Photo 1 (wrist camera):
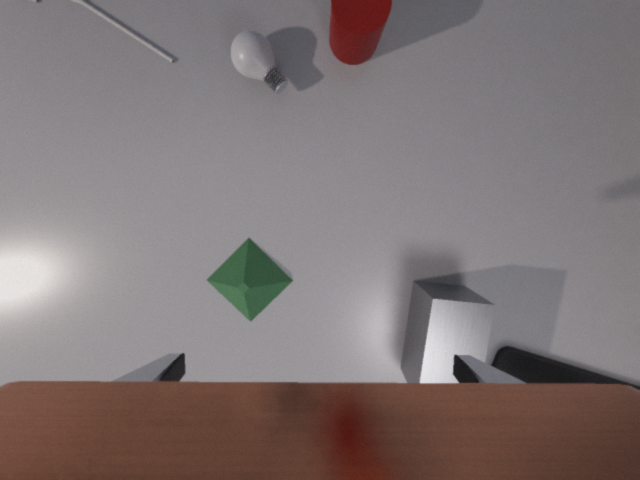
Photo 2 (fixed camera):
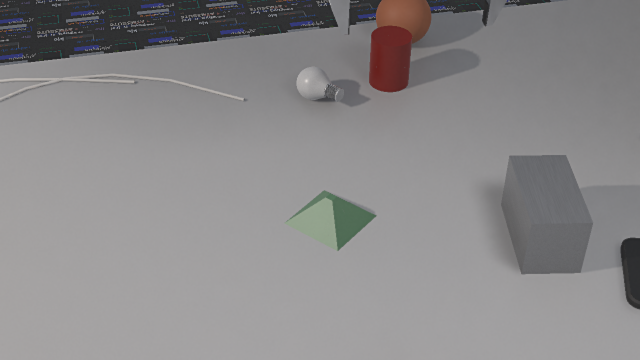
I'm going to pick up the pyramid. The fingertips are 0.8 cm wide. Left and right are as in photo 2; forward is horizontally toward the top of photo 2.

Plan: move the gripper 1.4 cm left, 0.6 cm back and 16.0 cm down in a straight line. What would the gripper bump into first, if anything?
The pyramid
